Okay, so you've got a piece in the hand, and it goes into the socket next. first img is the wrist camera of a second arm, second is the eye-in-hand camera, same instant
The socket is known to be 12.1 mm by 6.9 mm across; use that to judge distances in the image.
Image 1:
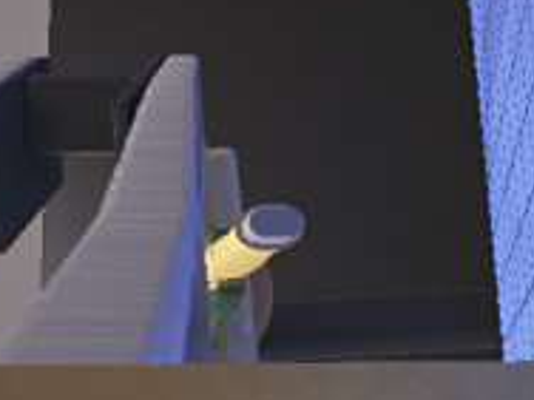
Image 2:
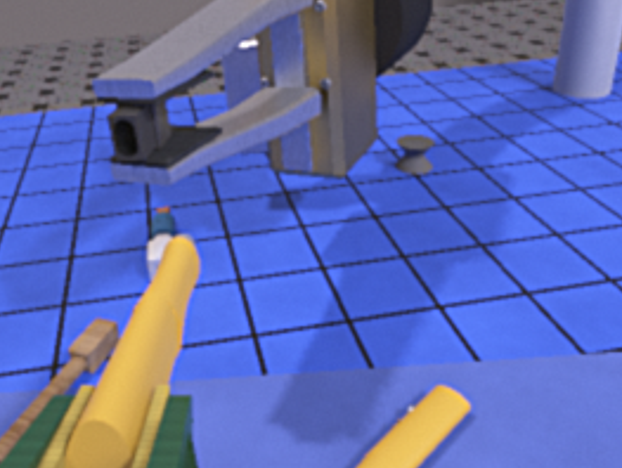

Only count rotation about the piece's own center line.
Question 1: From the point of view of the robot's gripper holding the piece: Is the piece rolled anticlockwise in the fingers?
Yes
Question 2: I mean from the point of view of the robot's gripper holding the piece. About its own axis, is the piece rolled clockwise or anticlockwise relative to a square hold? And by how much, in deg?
5.5° anticlockwise
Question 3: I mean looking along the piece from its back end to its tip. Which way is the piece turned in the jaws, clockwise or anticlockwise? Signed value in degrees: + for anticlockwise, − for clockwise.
5.5
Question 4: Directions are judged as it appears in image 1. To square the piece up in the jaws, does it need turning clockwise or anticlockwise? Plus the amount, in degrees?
5.5° anticlockwise
